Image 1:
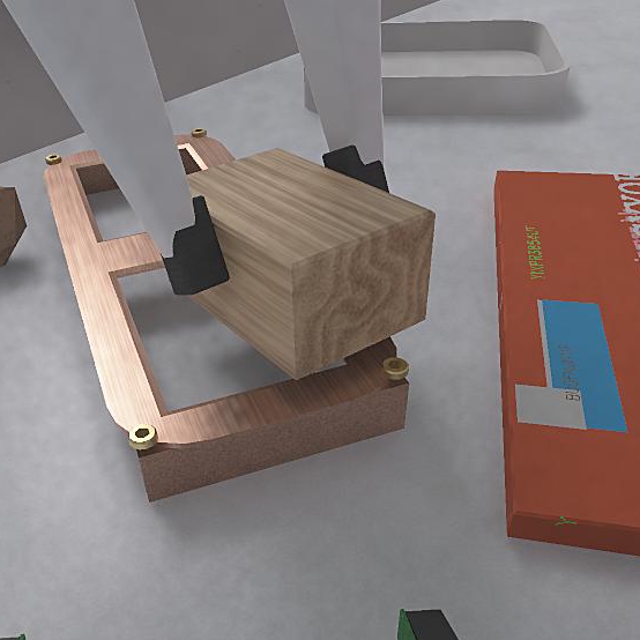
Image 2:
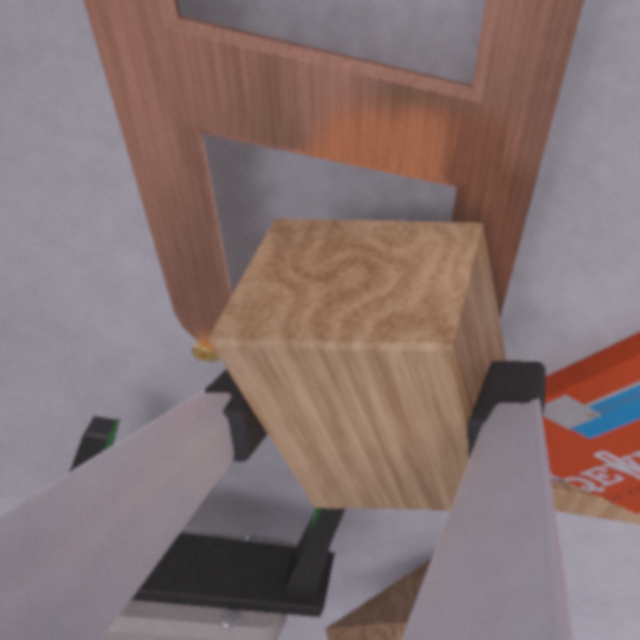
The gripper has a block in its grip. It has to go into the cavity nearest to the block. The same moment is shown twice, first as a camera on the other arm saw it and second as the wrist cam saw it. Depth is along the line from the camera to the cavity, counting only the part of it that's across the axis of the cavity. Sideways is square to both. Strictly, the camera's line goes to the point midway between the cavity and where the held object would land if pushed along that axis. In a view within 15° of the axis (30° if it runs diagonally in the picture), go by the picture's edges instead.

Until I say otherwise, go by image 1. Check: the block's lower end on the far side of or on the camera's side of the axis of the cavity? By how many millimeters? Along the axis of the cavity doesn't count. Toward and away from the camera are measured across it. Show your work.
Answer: Image 1: leading end at (288, 301), cavity at (220, 313)
Image 2: leading end at (410, 315), cavity at (332, 272)
Let g be the gap along the axis, d the offset away from image 1's camera, and s the offset to the right in image 1
s ≈ 17.8 mm
In image 1 it looks 1.0 mm out along the axis: 0.84 g + 0.55 d - 0.03 s = 1.0
In image 2 it looks 3.5 mm out along the axis: 0.83 g - 0.56 d + 0.03 s = 3.5
Solving: g = 2.7 mm, d = -1.3 mm
Final answer: 1.3 mm to the camera's side

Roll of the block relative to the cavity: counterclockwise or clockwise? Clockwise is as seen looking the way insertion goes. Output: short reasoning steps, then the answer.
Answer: Across its leading end, its midline runs from (228, 326) to (343, 279)
Matched to the cavity, that would run from (220, 318) to (353, 286)
So it's rolled about 15° counterclockwise
Final answer: counterclockwise

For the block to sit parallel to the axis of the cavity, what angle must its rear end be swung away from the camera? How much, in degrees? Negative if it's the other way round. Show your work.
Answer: If it were straight, the block would be seen about 57° from end-on
It's seen about 60° from end-on
Its rear end leans 60 - 57 = 3° away from the camera, so its leading end points towards the camera
Final answer: -3

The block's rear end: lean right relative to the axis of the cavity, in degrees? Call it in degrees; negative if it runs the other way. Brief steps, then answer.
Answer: Leading end at (288, 301)
20 mm back along its center line: (284, 228)
If it were straight, that would be at (286, 230)
The difference has a component of 1.0 px left
At about 4.21 px/mm, that's 1.0 / 4.21 = 0.2 mm
Its rear end leans asin(0.2 / 20) = 1° that way, so its leading end points right
Final answer: -1

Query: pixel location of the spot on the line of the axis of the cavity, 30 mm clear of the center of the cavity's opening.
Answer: (208, 204)

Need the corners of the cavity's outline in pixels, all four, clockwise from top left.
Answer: (116, 273), (258, 242), (348, 361), (167, 409)

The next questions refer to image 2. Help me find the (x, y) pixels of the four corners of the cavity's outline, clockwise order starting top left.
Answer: (197, 135), (455, 190), (427, 369), (236, 337)

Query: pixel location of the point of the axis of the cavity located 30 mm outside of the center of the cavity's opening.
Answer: (274, 409)

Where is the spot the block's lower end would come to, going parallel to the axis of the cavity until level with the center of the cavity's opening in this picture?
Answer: (413, 305)

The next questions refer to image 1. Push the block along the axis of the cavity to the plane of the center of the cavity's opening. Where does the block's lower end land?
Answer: (288, 310)

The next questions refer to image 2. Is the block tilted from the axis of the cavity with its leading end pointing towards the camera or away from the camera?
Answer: away

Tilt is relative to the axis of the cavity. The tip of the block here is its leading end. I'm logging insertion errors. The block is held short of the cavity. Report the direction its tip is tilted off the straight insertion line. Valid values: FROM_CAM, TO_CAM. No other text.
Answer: FROM_CAM
